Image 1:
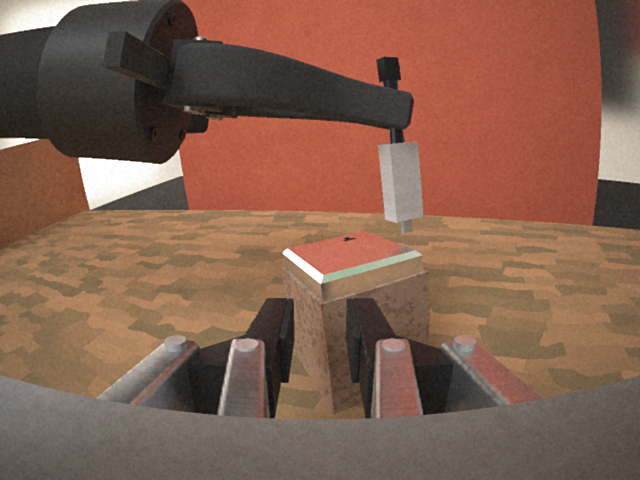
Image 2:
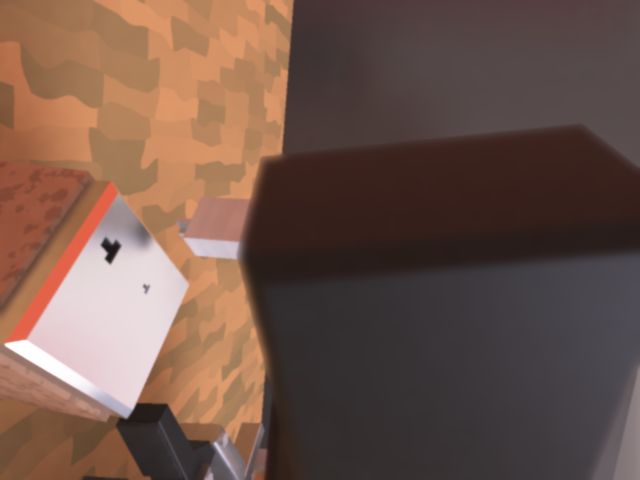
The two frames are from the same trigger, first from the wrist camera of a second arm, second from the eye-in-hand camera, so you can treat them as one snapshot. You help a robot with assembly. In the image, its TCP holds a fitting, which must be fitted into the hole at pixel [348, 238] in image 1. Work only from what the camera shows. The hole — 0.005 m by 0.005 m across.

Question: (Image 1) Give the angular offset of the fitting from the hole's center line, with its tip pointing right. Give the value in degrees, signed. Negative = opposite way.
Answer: 0.0

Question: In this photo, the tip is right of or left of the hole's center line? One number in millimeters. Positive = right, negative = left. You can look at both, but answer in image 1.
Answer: +24.0

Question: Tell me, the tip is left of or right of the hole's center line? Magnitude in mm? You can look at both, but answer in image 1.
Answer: Right, 24.0 mm

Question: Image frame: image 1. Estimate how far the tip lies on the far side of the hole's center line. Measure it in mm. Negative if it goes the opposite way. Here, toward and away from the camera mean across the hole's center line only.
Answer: -3.9

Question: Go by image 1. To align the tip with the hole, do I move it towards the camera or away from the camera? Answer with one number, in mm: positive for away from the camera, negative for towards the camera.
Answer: +3.9
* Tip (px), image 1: (405, 231)
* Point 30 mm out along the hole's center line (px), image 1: (339, 168)
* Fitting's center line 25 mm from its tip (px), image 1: (400, 170)
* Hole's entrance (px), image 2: (109, 248)
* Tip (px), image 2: (180, 224)
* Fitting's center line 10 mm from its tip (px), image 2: (213, 227)
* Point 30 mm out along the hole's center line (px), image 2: (231, 259)
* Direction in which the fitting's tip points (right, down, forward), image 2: [-0.95, -0.07, 0.29]
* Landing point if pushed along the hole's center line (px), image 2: (173, 224)
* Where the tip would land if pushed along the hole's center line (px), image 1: (405, 236)
